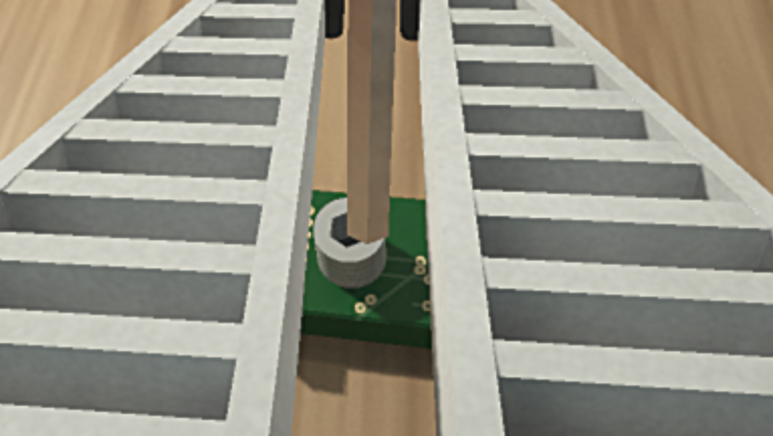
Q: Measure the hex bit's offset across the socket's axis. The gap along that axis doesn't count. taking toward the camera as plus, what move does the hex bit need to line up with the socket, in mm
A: -12.2 mm
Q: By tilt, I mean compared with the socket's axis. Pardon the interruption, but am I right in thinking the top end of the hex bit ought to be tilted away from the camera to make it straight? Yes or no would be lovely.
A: No
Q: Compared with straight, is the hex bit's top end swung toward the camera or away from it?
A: The top end is swung away from the camera.
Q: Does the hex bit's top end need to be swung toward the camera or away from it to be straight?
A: The top end needs to be swung toward the camera.
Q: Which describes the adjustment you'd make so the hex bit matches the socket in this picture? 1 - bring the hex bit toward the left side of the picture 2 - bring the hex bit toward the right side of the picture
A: 1
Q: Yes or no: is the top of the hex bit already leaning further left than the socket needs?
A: no
